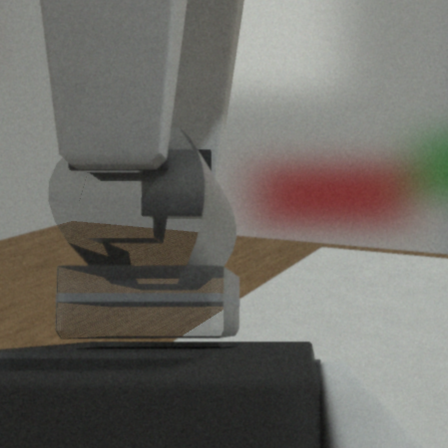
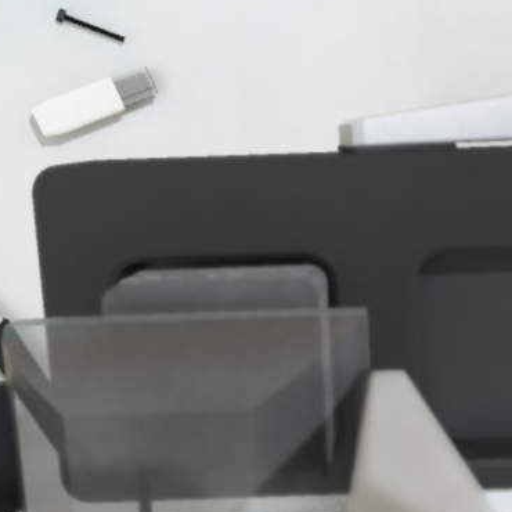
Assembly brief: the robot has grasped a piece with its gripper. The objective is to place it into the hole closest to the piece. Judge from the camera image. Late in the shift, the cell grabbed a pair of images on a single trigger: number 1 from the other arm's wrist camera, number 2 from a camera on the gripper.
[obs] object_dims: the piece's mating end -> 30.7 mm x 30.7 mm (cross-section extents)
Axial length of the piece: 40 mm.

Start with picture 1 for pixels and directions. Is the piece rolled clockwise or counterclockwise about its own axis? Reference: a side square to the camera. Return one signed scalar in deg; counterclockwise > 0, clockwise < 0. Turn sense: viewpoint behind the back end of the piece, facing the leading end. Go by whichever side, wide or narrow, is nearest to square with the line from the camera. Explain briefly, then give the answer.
Across its leading end, its midline runs from (85, 337) to (228, 337)
Square to the camera, that would run from (81, 337) to (228, 336)
So it's rolled about 14° clockwise
Answer: -14

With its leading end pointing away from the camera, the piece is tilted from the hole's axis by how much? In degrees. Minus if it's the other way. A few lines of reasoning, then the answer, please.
If it were straight, the piece would be seen about 89° from end-on
It's seen about 89° from end-on
Its back end leans 89 - 89 = 0°
Answer: 0

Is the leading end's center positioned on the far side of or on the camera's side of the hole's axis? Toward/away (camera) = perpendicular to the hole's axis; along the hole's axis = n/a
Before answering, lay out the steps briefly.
Picture 1: leading end at (157, 337), hole at (152, 345)
Picture 2: leading end at (234, 361), hole at (227, 367)
Let g be the gap along the axis, d the offset away from picture 1's camera, and s the offset to the right in picture 1
s ≈ 1.0 mm
In picture 1 it looks 1.7 mm out along the axis: 1.0 g + 0.04 d = 1.7
In picture 2 it looks -1.4 mm out along the axis: 0.35 g + 0.73 d - 0.58 s = -1.4
Solving: g = 1.8 mm, d = -2.0 mm
Answer: Camera's side

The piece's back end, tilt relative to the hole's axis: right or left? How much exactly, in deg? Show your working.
Leading end at (157, 337)
30 mm back along its center line: (159, 193)
If it were straight, that would be at (159, 192)
The difference has a component of 0.1 px left
At about 4.95 px/mm, that's 0.1 / 4.95 = 0.0 mm
Its back end leans asin(0.0 / 30) = 0° that way
Answer: 0°

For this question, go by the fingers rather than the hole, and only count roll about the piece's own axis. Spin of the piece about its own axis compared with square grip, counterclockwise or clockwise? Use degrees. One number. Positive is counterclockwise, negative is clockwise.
0
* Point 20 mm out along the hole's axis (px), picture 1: (153, 249)
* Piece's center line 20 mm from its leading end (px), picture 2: (205, 403)
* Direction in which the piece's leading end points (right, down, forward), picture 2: [0.00, -0.15, 0.99]
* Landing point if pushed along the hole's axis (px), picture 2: (236, 358)
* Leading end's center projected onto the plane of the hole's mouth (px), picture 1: (156, 345)

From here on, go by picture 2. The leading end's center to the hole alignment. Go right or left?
Left

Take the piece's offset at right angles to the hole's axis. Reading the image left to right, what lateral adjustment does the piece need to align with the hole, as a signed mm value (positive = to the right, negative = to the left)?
-1.6 mm
